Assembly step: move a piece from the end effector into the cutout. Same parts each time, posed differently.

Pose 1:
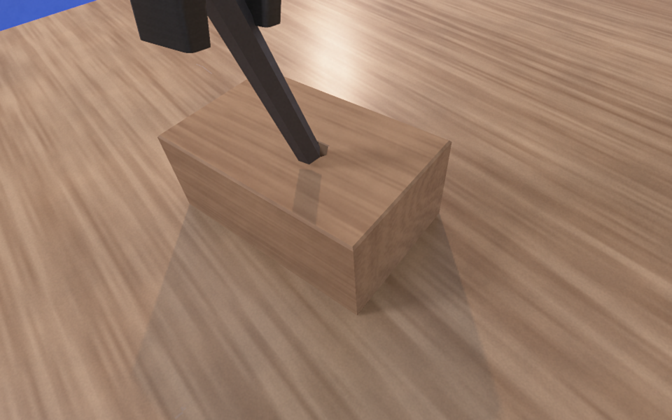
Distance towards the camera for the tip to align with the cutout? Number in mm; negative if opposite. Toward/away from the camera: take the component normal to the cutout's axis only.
-6
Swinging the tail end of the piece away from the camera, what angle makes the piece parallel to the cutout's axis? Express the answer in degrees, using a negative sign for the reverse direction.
13

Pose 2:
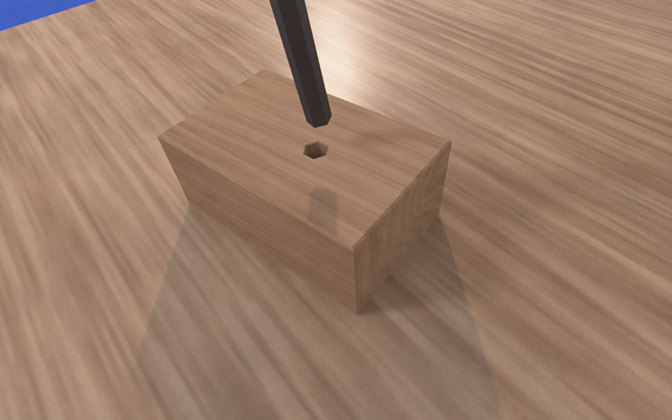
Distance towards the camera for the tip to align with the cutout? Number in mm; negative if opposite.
2
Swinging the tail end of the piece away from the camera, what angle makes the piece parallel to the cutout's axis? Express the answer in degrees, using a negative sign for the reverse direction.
7

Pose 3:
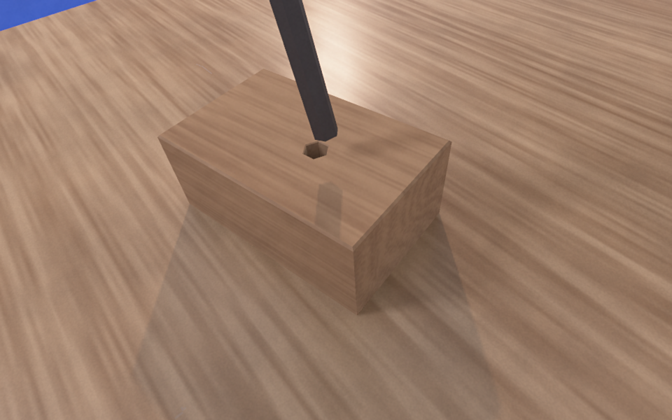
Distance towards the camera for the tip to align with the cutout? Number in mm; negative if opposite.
-4
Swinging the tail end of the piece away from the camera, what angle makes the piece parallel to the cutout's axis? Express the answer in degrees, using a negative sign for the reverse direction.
-6

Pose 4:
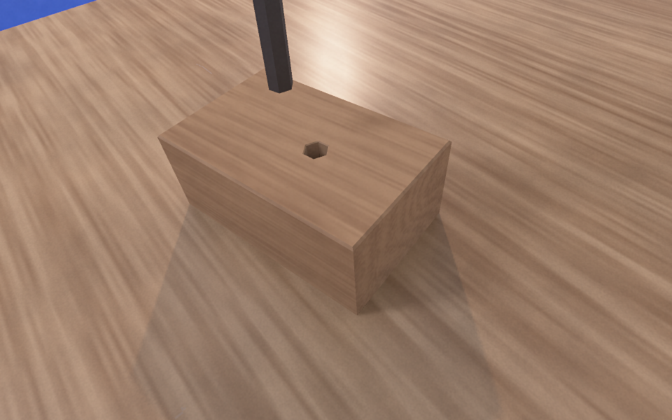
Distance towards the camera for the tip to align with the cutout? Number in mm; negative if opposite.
11
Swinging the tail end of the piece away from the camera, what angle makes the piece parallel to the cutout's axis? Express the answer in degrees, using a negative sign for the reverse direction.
2

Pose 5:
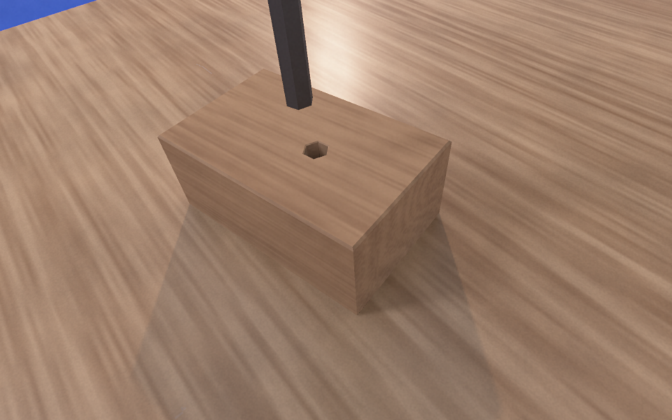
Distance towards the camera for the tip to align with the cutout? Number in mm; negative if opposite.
-5
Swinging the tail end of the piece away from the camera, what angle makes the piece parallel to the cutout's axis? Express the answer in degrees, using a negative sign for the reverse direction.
0

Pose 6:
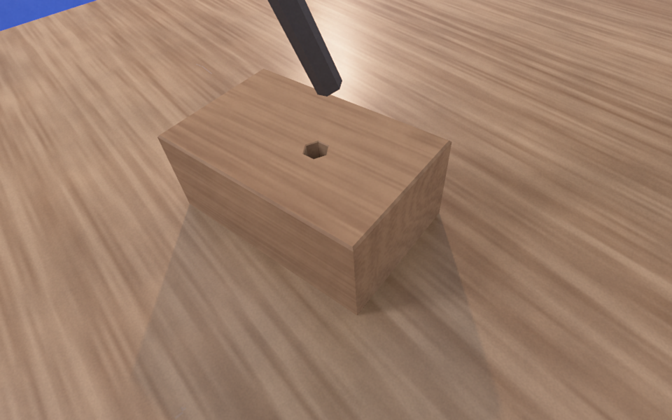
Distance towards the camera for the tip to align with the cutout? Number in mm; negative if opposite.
-2
